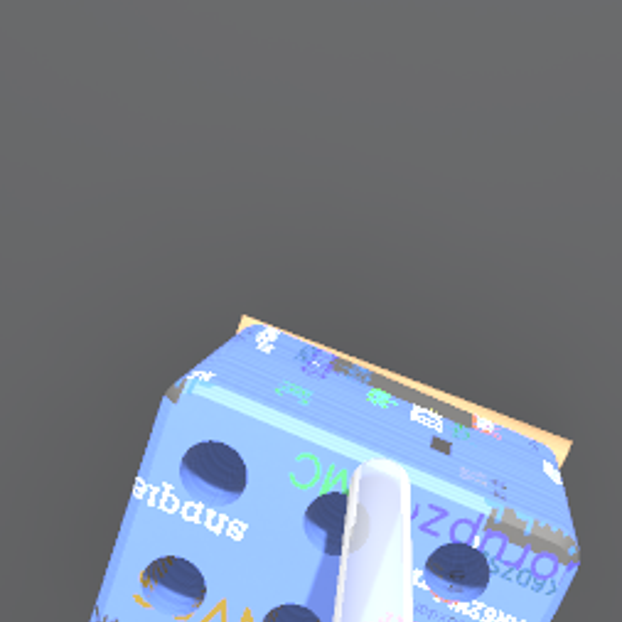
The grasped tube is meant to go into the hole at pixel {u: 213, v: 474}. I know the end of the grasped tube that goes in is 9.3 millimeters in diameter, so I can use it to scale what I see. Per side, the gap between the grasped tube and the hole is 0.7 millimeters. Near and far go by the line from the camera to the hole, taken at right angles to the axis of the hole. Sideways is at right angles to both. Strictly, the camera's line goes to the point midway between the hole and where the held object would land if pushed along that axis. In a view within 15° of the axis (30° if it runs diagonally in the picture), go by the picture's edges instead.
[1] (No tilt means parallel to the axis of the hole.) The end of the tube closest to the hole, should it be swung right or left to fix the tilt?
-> It should be swung right.
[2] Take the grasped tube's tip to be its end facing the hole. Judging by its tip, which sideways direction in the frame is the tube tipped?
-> Left
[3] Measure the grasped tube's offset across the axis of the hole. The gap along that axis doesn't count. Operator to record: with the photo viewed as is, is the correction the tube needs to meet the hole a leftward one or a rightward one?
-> Leftward
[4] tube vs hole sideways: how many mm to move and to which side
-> 23.3 mm, left
